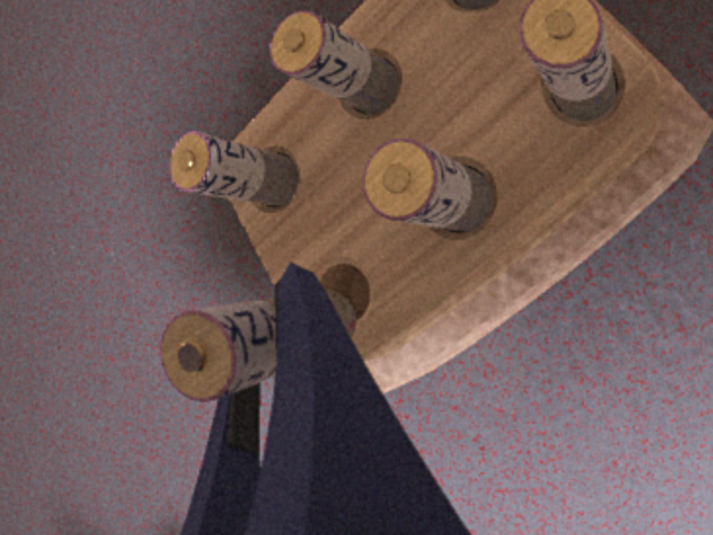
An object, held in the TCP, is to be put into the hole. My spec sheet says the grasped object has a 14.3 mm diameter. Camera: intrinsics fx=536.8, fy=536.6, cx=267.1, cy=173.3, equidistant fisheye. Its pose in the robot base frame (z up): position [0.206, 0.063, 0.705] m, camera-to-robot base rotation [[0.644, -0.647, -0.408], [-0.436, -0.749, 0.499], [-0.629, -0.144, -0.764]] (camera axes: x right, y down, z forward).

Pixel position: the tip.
(327, 320)
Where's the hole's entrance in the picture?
(339, 294)
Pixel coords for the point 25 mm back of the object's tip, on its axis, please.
(275, 335)
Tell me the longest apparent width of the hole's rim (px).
62
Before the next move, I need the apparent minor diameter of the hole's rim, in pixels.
53
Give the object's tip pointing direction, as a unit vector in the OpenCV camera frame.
[0.49, 0.13, 0.86]
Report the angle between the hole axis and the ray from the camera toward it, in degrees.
31.4
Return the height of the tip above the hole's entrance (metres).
0.009
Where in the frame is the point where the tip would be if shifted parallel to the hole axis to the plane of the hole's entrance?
(347, 317)
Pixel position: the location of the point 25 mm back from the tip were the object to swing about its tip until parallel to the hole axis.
(257, 329)
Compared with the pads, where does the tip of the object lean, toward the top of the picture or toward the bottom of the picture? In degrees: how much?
4.1 deg down
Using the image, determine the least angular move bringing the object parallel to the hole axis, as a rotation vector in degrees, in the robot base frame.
[-7, -7, 0]
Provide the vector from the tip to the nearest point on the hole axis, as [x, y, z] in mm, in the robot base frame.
[1.2, 6.0, 0.0]
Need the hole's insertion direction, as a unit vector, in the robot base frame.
[0.00, 0.00, -1.00]
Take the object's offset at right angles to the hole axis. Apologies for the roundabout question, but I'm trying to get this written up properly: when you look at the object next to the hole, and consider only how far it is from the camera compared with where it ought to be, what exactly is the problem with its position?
It's too close to the camera
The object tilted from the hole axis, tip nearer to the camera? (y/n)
No
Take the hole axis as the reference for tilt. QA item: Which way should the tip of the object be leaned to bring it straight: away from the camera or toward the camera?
The tip should be leaned 9.1° toward the camera.
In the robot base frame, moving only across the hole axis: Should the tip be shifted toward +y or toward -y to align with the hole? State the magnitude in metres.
0.006 m +y
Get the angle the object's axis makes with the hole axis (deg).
9.6
